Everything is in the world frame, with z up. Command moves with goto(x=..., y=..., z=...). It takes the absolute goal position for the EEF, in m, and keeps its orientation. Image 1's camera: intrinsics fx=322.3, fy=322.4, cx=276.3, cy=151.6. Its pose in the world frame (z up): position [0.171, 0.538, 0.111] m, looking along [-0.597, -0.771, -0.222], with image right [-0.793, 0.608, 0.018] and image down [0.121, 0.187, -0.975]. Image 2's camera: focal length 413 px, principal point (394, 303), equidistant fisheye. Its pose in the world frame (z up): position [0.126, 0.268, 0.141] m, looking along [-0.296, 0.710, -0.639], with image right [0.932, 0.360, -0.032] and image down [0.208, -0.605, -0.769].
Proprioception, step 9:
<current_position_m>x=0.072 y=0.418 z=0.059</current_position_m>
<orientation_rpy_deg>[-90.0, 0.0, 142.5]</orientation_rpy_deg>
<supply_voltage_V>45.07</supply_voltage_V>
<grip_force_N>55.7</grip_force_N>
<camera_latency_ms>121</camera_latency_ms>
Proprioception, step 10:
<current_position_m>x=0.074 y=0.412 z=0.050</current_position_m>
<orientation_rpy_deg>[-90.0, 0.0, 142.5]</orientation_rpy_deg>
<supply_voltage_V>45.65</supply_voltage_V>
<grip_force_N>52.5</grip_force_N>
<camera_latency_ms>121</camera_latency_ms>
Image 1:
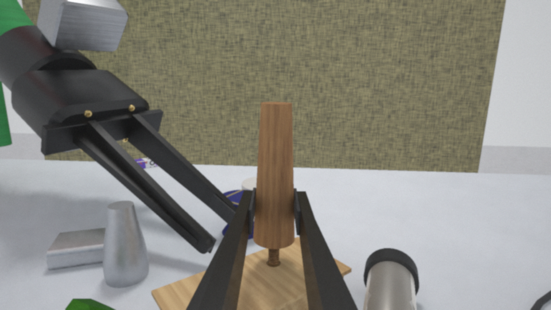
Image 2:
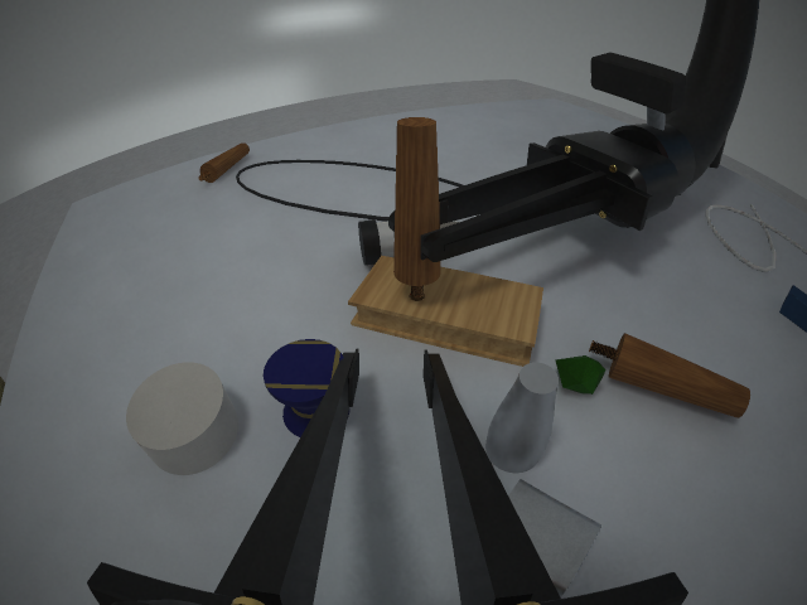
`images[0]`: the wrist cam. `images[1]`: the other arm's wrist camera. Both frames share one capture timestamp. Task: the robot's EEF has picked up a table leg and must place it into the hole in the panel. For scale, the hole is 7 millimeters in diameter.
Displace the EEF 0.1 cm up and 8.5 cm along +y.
goto(x=0.074, y=0.497, z=0.051)
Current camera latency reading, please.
121 ms
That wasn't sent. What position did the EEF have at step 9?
x=0.072 y=0.418 z=0.059
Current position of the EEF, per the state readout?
x=0.074 y=0.412 z=0.050
